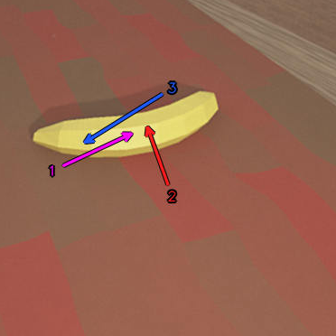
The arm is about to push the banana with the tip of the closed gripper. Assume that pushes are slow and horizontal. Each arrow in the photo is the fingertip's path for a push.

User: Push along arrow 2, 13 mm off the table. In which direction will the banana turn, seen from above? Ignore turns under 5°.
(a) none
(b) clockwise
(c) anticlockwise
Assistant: a
